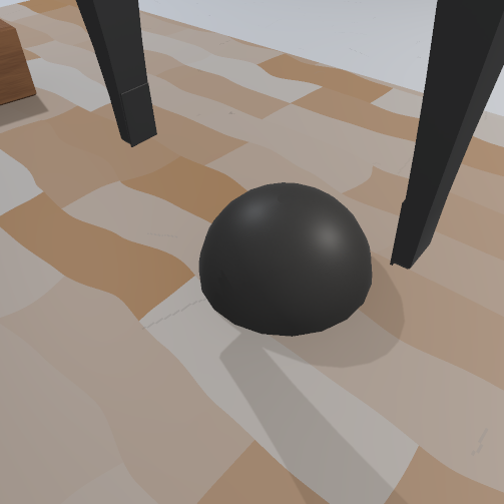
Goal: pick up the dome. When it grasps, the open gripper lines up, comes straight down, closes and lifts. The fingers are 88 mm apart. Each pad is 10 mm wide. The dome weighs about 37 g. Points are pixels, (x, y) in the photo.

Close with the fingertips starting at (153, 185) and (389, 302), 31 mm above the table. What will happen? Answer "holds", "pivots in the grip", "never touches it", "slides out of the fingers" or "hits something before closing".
never touches it
